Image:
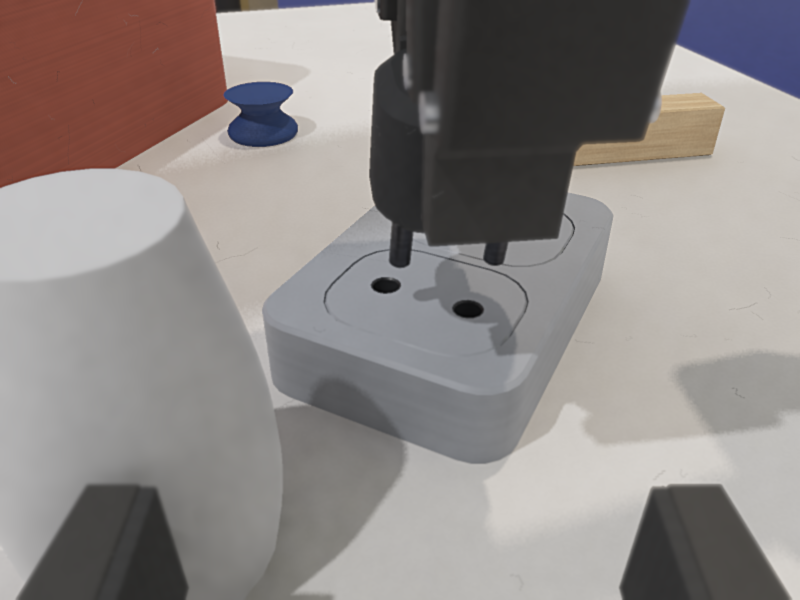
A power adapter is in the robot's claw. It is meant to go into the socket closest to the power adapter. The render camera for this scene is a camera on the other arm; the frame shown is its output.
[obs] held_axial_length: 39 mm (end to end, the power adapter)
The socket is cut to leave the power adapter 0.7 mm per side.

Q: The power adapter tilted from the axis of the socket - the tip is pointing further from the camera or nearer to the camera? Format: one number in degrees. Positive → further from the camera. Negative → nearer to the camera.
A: 8

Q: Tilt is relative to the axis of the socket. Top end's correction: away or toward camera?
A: away

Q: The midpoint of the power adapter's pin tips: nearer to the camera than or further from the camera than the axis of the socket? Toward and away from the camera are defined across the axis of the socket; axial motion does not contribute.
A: Nearer

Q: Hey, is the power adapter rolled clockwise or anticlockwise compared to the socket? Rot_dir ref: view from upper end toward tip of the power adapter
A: Anticlockwise

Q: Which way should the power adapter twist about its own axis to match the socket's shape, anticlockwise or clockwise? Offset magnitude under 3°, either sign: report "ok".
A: Clockwise

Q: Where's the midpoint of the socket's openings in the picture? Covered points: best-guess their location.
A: (426, 296)

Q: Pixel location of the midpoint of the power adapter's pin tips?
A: (446, 261)

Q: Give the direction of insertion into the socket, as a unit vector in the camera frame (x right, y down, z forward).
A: [0.00, 0.81, 0.58]

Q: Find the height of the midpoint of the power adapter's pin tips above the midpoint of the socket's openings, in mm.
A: 10 mm

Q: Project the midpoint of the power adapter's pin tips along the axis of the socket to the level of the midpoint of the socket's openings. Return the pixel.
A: (444, 301)
